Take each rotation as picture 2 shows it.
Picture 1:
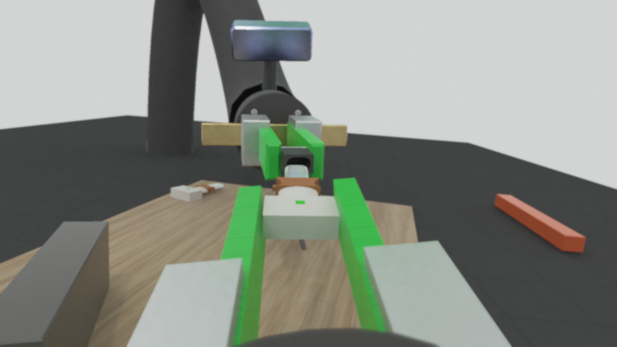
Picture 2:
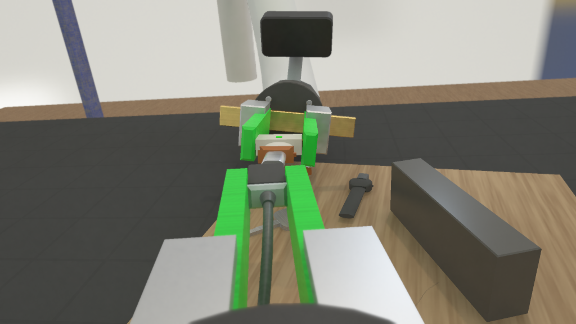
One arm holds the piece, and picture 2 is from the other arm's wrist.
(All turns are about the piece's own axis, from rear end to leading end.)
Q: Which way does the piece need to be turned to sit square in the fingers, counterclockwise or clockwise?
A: Clockwise
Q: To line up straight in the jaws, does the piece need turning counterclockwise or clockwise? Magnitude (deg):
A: Clockwise, 6 degrees
